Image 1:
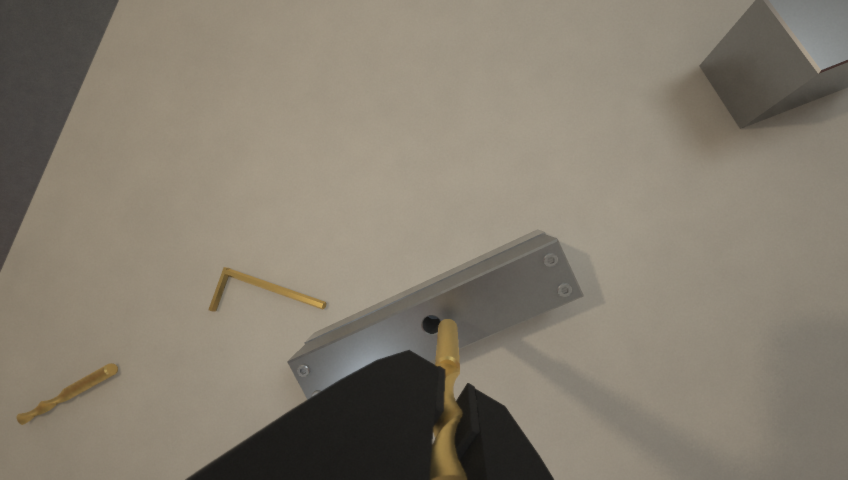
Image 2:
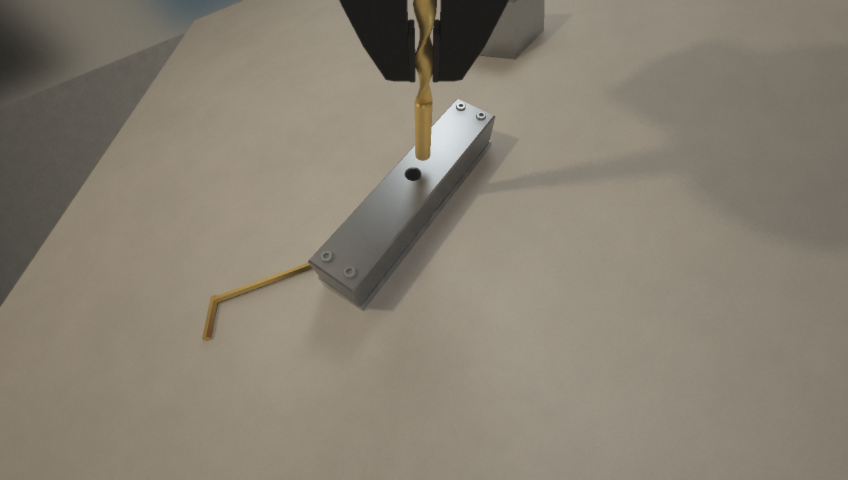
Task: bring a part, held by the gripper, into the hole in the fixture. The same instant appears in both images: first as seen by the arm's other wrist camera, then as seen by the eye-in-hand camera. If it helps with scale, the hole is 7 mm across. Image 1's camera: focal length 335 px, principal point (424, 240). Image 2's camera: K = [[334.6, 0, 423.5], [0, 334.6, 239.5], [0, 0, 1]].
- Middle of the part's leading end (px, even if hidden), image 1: (447, 327)
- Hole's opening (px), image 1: (431, 325)
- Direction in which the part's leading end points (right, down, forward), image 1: [0.07, -0.11, 0.99]
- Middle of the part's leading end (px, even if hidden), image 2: (422, 155)
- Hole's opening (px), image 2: (413, 173)
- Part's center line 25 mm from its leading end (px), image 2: (423, 109)
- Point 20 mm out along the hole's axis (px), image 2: (411, 141)
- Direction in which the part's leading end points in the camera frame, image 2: [-0.01, 0.46, 0.89]
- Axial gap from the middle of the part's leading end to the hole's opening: 6.6 mm
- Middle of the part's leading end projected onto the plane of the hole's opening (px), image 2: (422, 165)
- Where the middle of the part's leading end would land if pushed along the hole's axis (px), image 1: (448, 320)
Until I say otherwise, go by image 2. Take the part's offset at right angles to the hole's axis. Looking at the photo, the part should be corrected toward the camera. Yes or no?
Yes
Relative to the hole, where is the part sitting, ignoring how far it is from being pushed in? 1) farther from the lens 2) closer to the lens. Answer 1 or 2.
1
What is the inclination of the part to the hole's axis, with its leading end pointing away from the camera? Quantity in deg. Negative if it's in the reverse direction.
0
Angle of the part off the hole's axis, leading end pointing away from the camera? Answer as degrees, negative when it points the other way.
0
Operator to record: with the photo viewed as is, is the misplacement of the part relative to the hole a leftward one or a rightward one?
Rightward
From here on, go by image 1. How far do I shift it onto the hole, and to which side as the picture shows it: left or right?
5.8 mm to the left
